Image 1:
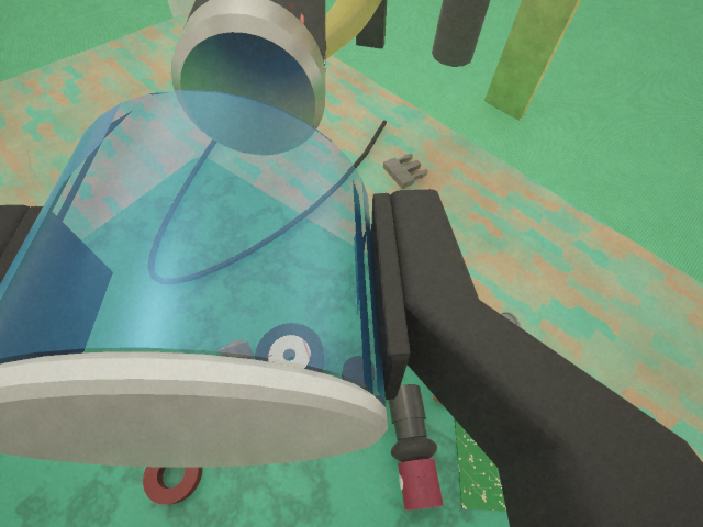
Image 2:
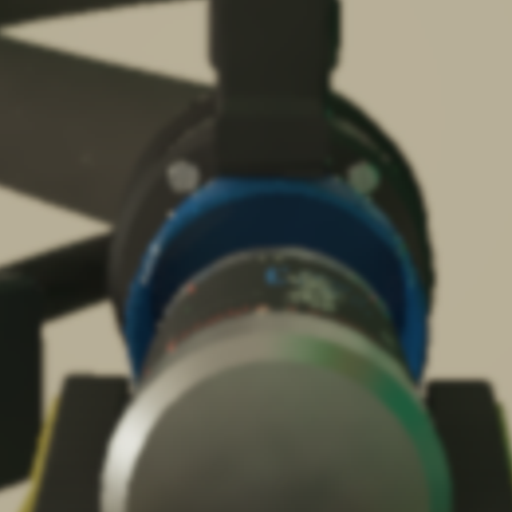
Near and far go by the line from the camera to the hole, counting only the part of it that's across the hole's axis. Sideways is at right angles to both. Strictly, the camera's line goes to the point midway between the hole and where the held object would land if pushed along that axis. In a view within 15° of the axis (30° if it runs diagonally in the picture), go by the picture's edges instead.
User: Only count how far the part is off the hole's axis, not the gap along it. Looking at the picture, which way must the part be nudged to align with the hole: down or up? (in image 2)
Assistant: Down
